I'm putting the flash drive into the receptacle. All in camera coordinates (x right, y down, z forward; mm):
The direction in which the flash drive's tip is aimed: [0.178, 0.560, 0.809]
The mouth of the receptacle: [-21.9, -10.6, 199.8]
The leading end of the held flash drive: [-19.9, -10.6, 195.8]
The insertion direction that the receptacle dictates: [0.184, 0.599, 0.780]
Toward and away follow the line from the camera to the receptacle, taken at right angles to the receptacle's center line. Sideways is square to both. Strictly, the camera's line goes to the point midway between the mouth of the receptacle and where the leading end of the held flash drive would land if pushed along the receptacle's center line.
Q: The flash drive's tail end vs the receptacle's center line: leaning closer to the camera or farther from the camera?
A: closer
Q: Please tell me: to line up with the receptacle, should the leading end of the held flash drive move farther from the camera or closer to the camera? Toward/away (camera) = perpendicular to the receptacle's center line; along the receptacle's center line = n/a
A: farther
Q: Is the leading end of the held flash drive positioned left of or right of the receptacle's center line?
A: right
